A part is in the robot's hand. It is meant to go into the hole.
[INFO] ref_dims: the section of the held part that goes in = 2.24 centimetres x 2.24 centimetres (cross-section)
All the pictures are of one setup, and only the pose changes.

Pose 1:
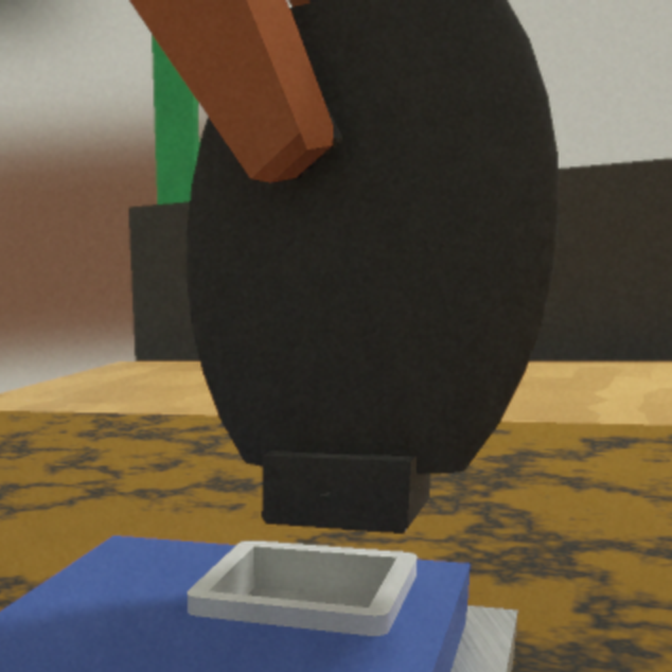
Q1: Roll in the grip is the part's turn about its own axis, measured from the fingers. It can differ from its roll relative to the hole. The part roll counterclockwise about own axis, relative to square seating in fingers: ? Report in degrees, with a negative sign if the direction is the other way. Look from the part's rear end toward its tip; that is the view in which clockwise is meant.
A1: 23.1
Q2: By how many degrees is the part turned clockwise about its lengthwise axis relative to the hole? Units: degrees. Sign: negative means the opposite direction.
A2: 0.5
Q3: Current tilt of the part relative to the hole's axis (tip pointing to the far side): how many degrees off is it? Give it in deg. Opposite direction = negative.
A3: -2.5
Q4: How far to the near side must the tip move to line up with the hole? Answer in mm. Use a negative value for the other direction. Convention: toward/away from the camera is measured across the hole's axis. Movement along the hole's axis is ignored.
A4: 2
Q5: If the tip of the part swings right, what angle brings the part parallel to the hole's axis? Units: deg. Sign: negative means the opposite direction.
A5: 0.7
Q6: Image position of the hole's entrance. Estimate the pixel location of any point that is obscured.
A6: (305, 573)
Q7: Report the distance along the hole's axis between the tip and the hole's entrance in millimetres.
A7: 10 mm

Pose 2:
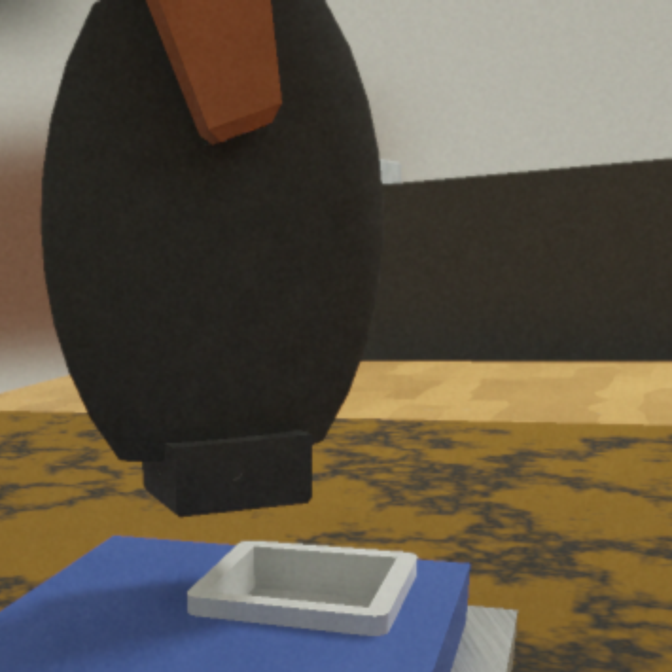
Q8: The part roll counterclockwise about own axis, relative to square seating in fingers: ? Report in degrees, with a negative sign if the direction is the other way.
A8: 7.3
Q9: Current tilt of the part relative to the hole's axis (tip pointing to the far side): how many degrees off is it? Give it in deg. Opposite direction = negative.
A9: -1.7
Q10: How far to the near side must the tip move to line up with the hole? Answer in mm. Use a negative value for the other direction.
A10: 3
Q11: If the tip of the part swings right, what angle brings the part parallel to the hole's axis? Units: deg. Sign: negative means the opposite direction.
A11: -0.8
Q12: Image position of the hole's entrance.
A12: (305, 573)
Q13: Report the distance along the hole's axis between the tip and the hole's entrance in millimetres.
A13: 13 mm

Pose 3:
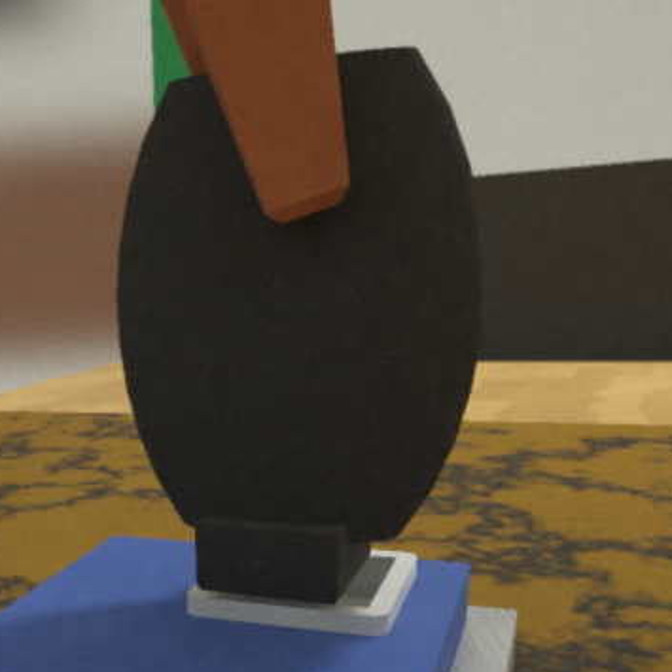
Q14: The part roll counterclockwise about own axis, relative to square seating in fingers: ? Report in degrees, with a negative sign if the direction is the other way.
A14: -21.9
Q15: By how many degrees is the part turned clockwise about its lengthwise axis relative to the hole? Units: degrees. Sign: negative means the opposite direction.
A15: 1.4
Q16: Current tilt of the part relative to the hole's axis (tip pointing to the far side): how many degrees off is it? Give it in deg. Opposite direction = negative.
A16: 0.9
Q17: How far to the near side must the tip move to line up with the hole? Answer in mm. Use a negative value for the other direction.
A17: -4
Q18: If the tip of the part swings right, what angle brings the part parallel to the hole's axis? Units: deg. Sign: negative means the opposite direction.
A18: -0.2
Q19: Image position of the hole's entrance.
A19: (305, 573)
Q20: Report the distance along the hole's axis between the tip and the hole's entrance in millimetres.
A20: 1 mm

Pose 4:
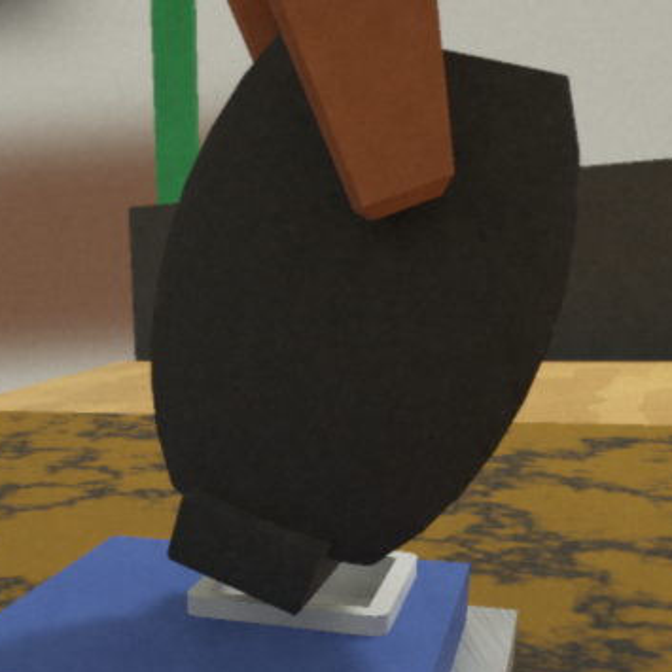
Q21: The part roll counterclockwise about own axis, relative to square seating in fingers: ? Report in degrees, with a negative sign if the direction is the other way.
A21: -22.2
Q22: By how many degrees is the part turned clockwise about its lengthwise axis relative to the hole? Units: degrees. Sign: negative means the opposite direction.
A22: 3.8
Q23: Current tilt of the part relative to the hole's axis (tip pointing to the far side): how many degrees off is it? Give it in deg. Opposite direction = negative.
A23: 9.6
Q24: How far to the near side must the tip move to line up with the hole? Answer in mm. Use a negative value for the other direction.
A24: -7
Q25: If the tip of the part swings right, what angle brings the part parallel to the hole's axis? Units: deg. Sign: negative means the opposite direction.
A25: 16.2
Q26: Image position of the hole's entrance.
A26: (305, 573)
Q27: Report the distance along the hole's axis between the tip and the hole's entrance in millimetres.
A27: 4 mm

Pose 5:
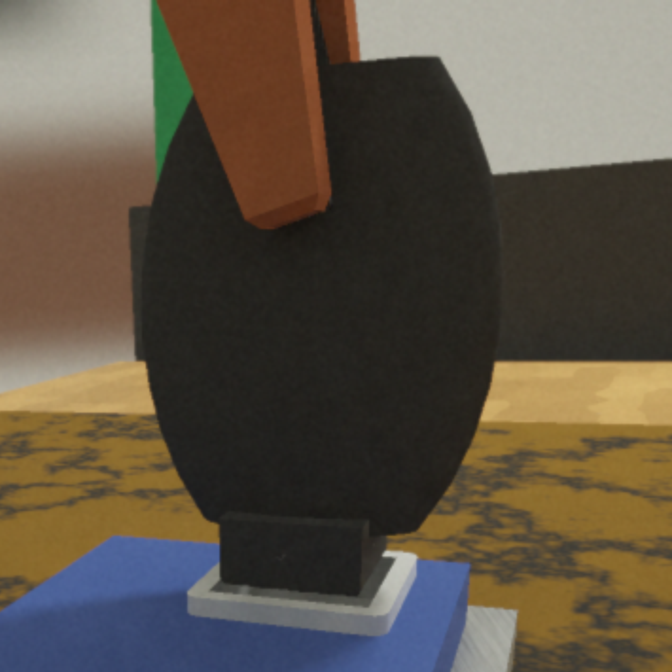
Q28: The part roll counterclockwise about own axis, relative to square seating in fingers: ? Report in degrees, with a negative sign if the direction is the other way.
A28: 0.0
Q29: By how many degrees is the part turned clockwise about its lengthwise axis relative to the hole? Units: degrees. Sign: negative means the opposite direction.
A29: 0.0
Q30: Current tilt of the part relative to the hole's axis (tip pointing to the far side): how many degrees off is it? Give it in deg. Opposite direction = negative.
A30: 0.0
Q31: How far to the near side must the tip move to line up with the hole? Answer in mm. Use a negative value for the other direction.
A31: 0
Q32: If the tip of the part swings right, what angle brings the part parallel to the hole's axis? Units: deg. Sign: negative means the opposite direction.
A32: 0.0
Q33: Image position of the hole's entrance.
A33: (305, 573)
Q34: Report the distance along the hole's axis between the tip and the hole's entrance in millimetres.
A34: 1 mm
